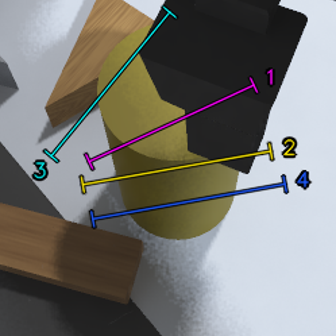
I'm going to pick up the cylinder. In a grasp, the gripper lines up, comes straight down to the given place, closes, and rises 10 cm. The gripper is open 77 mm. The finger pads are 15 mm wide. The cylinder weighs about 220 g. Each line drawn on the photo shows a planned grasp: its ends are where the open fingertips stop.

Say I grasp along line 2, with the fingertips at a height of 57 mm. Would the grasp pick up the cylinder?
Yes.
